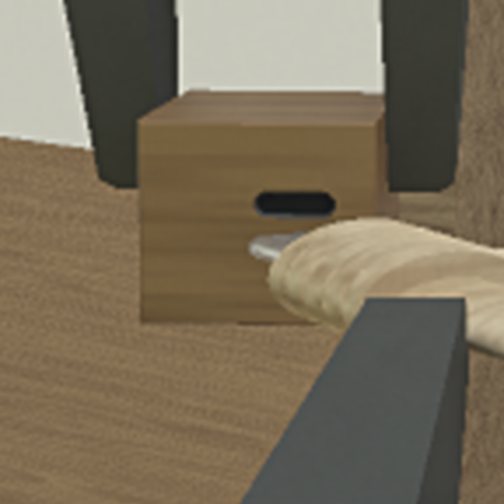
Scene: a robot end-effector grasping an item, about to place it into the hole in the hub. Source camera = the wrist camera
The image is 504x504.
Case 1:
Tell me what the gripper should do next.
Swing the item's back end 34.8° left, pivoting on its tip. Shift the item 1.6 mm left. Then push it straight in.

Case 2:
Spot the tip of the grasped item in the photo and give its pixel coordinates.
(285, 243)

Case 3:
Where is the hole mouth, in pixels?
(294, 204)

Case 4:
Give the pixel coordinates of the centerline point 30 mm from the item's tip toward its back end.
(475, 312)

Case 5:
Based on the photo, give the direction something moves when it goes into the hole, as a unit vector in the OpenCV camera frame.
[0.02, -0.10, 0.99]

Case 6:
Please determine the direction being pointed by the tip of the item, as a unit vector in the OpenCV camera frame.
[-0.55, -0.07, 0.83]

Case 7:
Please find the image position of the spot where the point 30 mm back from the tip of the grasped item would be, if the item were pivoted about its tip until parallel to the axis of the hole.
(212, 337)

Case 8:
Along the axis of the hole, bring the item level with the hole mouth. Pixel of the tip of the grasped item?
(311, 209)

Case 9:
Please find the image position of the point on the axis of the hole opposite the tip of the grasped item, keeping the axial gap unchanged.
(266, 238)

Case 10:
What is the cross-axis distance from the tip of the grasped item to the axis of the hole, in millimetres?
1.6 mm
